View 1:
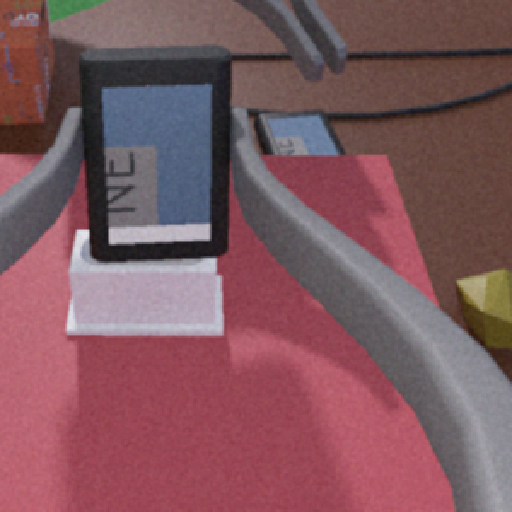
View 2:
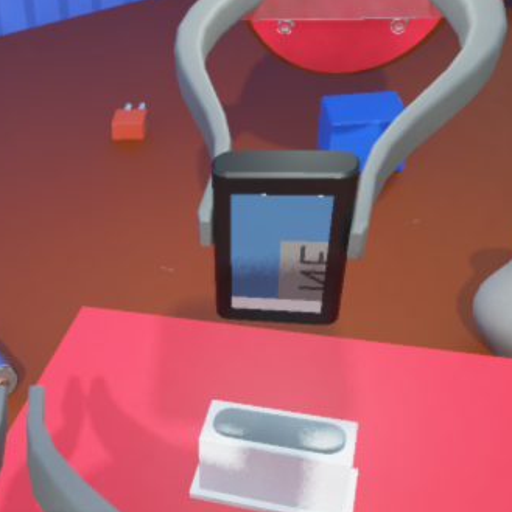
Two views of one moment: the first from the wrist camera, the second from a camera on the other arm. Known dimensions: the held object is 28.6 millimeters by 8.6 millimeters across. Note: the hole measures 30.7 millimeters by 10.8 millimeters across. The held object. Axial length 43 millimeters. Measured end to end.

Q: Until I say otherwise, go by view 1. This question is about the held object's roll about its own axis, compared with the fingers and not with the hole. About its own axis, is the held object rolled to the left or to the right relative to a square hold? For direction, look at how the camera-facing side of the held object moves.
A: Right
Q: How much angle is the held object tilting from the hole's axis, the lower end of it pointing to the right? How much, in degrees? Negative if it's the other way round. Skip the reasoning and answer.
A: -1
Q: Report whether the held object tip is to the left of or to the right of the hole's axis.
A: Right
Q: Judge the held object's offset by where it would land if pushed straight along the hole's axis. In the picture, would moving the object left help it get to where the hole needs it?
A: Yes
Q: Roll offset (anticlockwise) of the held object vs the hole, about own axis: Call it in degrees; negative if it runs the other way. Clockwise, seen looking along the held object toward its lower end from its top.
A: +5
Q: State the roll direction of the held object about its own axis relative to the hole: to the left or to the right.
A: Right
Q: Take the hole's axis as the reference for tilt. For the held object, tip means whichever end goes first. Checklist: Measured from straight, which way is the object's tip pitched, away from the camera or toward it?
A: The tip is pitched 10° toward the camera.
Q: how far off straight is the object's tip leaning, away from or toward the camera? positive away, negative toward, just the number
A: -10°
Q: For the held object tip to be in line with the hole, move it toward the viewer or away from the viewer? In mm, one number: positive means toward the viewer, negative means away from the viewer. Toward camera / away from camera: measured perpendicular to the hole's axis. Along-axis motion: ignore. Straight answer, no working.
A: -21.1
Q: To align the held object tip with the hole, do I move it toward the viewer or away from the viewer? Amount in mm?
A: Away, 21.1 mm
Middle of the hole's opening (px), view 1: (144, 249)
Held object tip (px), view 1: (159, 251)
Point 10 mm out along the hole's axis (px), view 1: (142, 218)
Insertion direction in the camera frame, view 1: [0.00, 0.84, 0.54]
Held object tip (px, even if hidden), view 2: (276, 311)
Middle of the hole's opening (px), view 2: (278, 430)
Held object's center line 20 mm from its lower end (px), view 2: (279, 249)
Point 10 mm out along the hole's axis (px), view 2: (280, 399)
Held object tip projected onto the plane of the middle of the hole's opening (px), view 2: (271, 372)
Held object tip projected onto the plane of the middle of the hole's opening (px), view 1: (161, 315)
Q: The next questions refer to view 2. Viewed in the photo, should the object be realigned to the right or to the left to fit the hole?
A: Right
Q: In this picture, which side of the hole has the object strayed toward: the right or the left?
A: It has strayed toward the left.
